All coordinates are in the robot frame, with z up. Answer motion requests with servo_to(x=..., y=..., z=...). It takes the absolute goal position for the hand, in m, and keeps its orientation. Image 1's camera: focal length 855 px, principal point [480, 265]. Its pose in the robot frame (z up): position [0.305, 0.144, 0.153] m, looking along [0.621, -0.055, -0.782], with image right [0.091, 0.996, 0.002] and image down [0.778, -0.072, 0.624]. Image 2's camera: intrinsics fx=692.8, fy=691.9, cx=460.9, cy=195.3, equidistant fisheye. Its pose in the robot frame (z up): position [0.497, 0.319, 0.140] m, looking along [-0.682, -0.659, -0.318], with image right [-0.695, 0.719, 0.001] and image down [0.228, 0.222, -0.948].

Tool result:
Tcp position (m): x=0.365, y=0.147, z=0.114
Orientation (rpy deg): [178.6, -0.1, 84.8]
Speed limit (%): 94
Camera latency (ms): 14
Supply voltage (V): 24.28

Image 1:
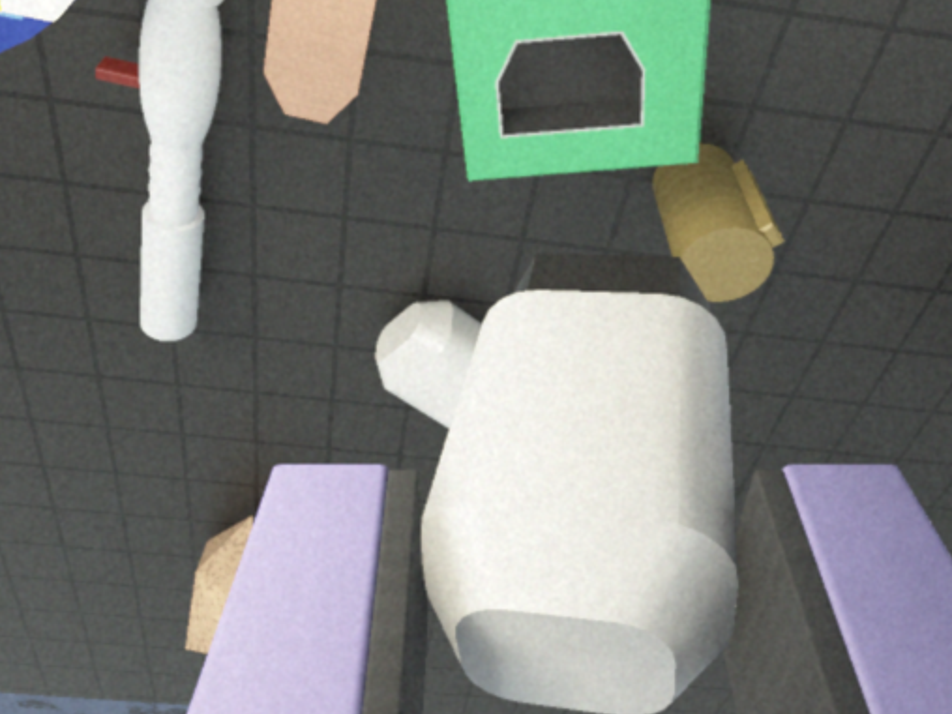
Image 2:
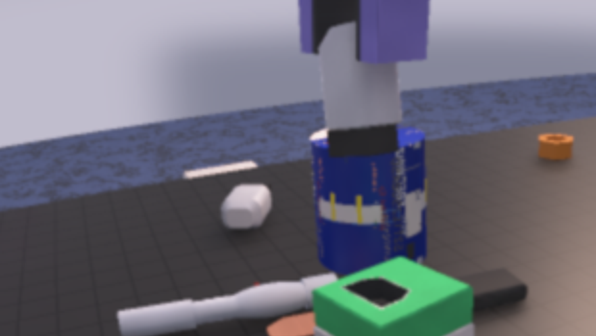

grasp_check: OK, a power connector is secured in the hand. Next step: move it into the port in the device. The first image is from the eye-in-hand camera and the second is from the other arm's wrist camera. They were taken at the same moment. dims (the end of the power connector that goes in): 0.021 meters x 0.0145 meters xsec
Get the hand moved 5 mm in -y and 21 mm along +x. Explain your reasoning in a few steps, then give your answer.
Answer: Now at x=0.365, y=0.147, z=0.114
Move by x=0.021, y=-0.005, z=0.000
x: 0.365 + 0.021 = 0.386
y: 0.147 - 0.005 = 0.142
z: 0.114 + 0.000 = 0.114
Answer: servo_to(x=0.386, y=0.142, z=0.114)
